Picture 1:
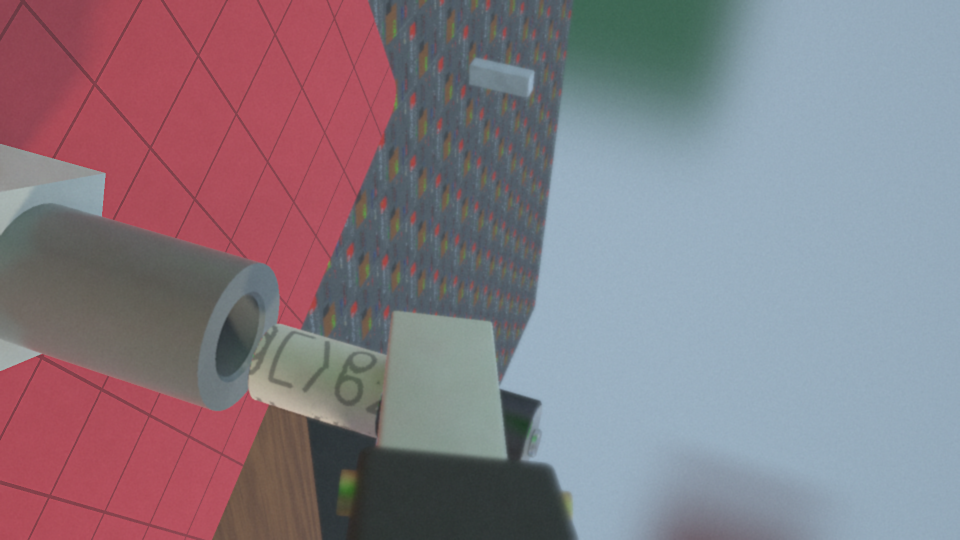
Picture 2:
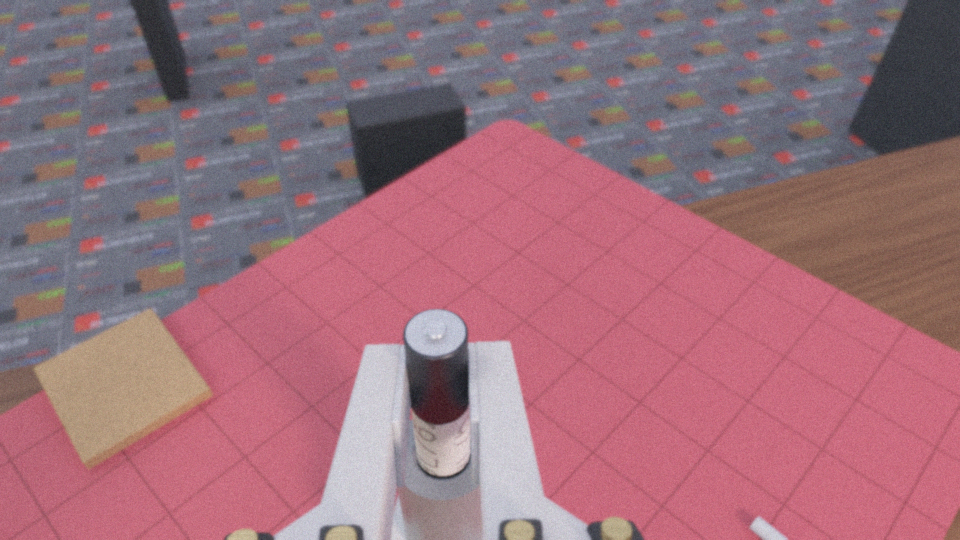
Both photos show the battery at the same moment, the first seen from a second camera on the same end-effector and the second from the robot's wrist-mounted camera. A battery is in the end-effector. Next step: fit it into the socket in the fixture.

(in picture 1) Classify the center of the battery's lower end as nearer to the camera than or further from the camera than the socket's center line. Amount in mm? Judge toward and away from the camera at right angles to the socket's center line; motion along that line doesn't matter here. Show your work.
Picture 1: tip at [266, 361], socket at [241, 337]
Picture 2: tip at [443, 452], socket at [443, 452]
Let g be the gap along the axis, d the offset away from picture 1's camera, and s the offset downward in picture 1
s ≈ 2.8 mm
In picture 1 it looks 5.7 mm out along the axis: 0.91 g + 0.42 d = 5.7
In picture 2 it looks 0.0 mm across the axis (right is positive): 0.62 d + 0.78 s = 0.0
Solving: g = 7.9 mm, d = -3.5 mm
Answer: 3.5 mm nearer
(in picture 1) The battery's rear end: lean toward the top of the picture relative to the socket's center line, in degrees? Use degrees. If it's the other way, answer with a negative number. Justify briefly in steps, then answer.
Tip at [266, 361]
50 mm back along its center line: [531, 441]
If it were straight, that would be at [530, 444]
The difference has a component of 2.6 px toward the top of the picture
At about 5.97 px/mm, that's 2.6 / 5.97 = 0.4 mm
Its rear end leans asin(0.4 / 50) = 0° that way
Answer: 0
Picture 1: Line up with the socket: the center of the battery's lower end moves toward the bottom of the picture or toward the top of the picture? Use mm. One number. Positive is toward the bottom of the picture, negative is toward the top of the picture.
-2.8
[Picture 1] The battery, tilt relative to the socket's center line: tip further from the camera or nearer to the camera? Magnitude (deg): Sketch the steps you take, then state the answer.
If it were straight, the battery would be seen about 67° from end-on
It's seen about 67° from end-on
Its rear end leans 67 - 67 = 0°
Answer: 0°
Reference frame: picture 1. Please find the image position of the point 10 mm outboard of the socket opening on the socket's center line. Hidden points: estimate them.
[289, 351]
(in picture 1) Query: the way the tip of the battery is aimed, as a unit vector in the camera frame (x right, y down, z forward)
[-0.95, -0.25, 0.20]
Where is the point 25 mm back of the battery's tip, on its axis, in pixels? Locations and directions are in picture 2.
[439, 398]
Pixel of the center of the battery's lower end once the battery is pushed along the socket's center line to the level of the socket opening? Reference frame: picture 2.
[444, 466]
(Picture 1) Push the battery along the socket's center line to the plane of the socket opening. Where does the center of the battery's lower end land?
[228, 349]
